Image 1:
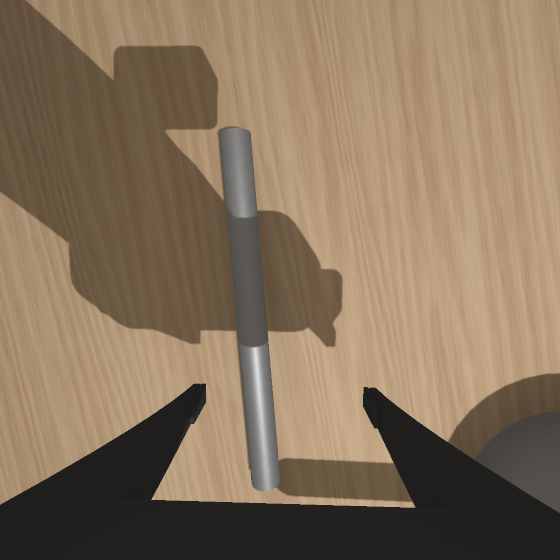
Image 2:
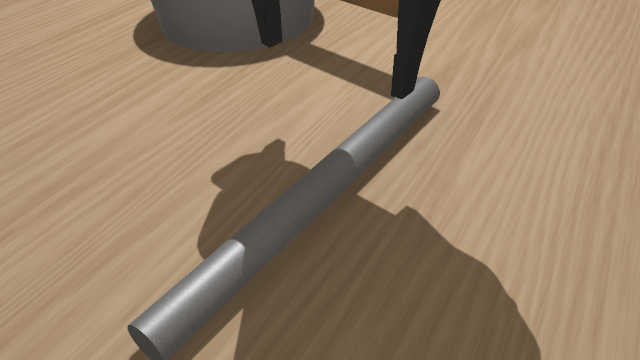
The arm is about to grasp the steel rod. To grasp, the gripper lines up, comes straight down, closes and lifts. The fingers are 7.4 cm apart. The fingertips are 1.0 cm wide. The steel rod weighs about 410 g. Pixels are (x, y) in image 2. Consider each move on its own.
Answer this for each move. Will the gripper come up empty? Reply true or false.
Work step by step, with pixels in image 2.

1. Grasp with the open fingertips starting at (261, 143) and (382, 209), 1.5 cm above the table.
Way in: clear.
The fingers overlap it by 0.3 cm from their tips.
They meet a corner or a slope.
That's too steep for friction to hold.
Answer: true

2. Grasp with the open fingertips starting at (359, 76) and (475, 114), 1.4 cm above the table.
Way in: clear.
The fingers overlap it by 0.4 cm from their tips.
They meet a corner or a slope.
That's too steep for friction to hold.
Answer: true
